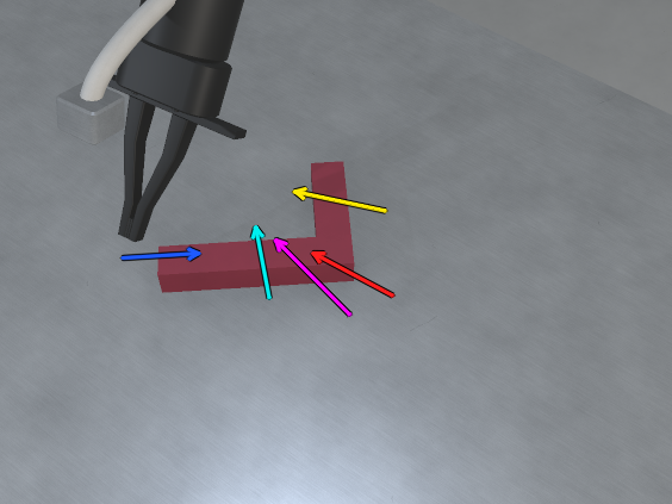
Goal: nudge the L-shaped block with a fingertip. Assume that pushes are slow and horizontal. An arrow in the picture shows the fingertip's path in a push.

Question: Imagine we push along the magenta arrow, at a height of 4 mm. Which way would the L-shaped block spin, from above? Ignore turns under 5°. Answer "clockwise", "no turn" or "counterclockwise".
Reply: counterclockwise
